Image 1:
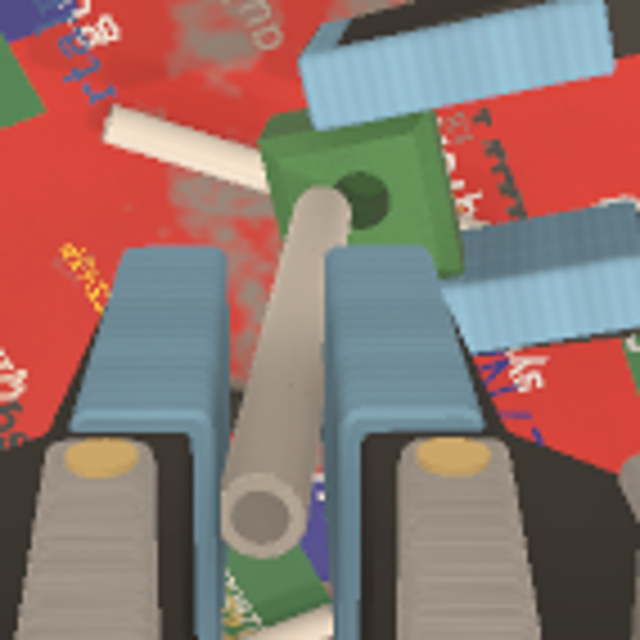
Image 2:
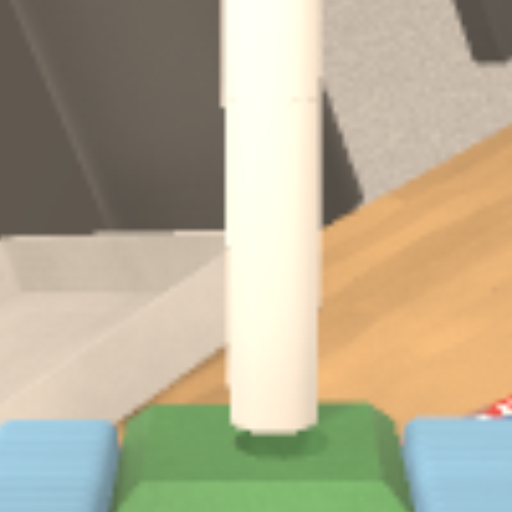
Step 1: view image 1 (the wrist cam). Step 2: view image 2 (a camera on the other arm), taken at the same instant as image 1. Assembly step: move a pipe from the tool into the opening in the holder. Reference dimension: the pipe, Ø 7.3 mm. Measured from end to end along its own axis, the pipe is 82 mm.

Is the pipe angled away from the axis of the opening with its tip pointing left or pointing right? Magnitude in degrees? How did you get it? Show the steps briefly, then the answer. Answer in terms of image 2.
Tip at [274, 417]
30 mm back along its center line: [271, 48]
If it were straight, that would be at [272, 47]
The difference has a component of 1.6 px left
At about 13.16 px/mm, that's 1.6 / 13.16 = 0.1 mm
Its back end leans asin(0.1 / 30) = 0° that way
=> 0°
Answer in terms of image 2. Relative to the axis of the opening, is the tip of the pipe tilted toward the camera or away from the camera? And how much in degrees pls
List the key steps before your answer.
If it were straight, the pipe would be seen about 70° from end-on
It's seen about 69° from end-on
Its back end leans 70 - 69 = 1° toward the camera, so its tip points away from the camera
=> Away, 1°
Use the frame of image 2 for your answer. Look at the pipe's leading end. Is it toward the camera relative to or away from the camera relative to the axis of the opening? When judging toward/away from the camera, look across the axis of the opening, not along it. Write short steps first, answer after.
Image 2: tip at [274, 417], opening at [282, 441]
Image 1: tip at [322, 213], opening at [360, 201]
Let g be the gap along the axis, d the offset away from image 2's camera, and s the offset to the right in image 2
s ≈ -0.6 mm
In image 2 it looks 2.0 mm out along the axis: 0.93 g + 0.36 d = 2.0
In image 1 it looks -4.5 mm across the axis (right is positive): -0.92 d - 0.39 s = -4.5
Solving: g = 0.2 mm, d = 5.1 mm
=> Away
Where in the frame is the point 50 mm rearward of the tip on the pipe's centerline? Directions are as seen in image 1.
[292, 361]
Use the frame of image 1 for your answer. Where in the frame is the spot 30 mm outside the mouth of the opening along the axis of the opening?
[344, 277]
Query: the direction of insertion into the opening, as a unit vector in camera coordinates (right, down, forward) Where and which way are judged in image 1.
[0.12, -0.32, 0.94]
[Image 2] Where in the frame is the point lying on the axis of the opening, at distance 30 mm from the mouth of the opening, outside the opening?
[281, 59]
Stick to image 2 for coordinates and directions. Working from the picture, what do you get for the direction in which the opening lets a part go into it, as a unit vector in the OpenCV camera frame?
[0.01, 0.94, 0.34]
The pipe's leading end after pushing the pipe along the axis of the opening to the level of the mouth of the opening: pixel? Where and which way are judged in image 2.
[274, 419]
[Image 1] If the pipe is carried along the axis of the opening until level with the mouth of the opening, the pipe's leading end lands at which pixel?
[322, 213]
